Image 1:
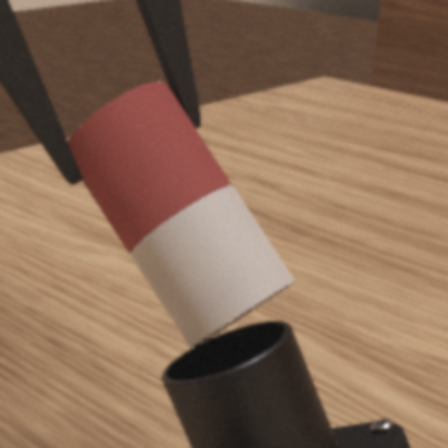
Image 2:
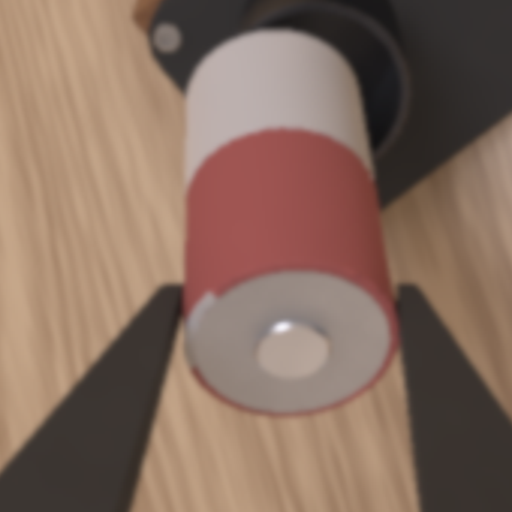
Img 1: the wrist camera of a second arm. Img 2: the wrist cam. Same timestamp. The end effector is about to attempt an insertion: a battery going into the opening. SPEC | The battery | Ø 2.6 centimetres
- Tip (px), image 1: (243, 316)
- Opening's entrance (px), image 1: (225, 350)
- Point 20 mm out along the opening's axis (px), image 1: (188, 263)
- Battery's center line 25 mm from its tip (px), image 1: (178, 216)
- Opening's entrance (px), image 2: (316, 93)
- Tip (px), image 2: (272, 101)
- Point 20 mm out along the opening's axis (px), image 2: (314, 136)
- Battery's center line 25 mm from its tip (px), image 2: (281, 209)
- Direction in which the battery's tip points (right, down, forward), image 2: [-0.08, -0.53, 0.84]
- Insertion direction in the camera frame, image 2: [0.00, -0.25, 0.97]
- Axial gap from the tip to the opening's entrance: 0.0049 m
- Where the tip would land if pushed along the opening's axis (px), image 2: (274, 92)
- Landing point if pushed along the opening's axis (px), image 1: (251, 337)

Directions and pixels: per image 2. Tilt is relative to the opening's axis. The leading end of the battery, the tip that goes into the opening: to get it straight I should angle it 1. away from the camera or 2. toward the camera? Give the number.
1

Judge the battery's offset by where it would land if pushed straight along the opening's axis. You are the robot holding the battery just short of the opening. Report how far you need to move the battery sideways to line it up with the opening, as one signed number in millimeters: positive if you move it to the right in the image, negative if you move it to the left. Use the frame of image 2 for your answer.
+6.5 mm

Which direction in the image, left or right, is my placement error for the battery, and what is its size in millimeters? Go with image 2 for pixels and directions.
Left, 6.5 mm

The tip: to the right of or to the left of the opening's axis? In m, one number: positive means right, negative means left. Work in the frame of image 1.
0.0062

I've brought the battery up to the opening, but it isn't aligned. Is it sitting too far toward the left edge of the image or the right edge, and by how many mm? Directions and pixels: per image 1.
The right edge, 6.2 mm
